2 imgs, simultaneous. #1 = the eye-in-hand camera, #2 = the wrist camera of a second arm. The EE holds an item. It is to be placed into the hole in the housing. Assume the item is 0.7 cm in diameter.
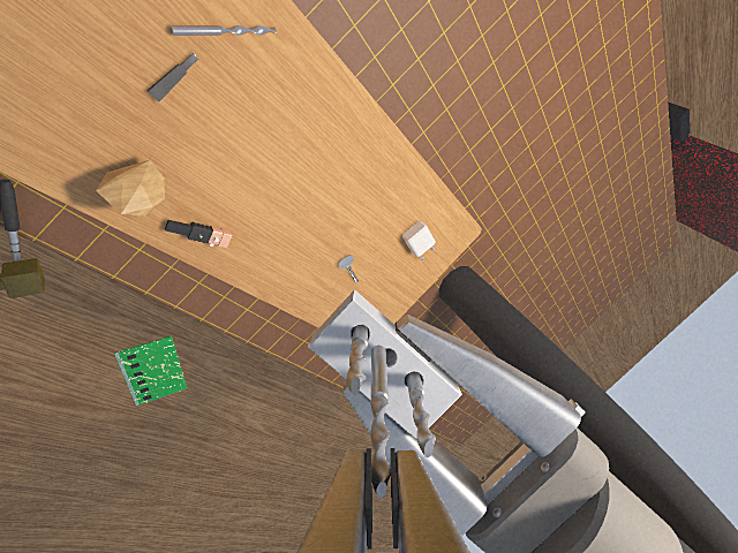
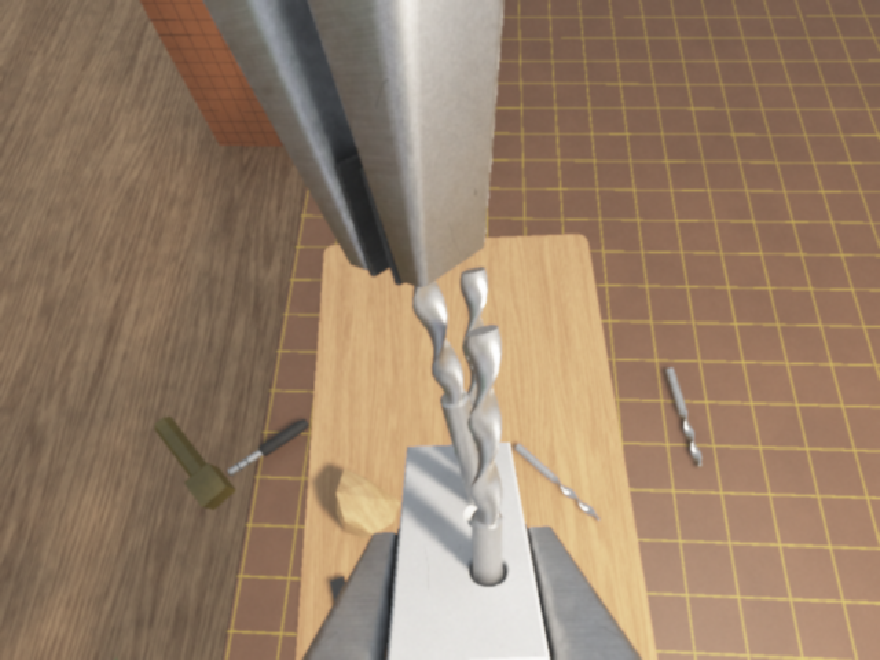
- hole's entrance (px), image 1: [387, 357]
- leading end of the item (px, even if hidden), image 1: [378, 350]
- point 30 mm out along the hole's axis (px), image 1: [389, 382]
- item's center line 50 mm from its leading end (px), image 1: [380, 421]
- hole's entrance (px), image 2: [482, 515]
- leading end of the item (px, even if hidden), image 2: [481, 498]
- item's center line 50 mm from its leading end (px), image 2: [441, 352]
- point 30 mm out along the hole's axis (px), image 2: [480, 419]
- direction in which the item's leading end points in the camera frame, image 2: [0.21, 0.81, 0.54]
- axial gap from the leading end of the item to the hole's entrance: 0.8 mm
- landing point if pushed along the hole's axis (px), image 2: [481, 500]
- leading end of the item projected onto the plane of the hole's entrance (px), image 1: [378, 350]
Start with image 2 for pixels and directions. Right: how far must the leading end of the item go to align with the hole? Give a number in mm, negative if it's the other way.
+0.3
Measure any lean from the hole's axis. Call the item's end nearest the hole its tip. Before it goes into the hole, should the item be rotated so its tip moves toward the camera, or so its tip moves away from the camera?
It should be rotated so its tip moves toward the camera.
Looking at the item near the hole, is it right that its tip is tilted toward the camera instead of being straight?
No
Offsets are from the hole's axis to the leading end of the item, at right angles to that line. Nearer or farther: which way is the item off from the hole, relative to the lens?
Farther
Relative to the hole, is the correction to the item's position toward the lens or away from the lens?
Toward the lens
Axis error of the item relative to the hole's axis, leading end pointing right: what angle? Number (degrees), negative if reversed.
+9
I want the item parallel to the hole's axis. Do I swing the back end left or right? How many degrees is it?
right, 9°
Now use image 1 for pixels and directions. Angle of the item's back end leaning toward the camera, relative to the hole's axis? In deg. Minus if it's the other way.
-13
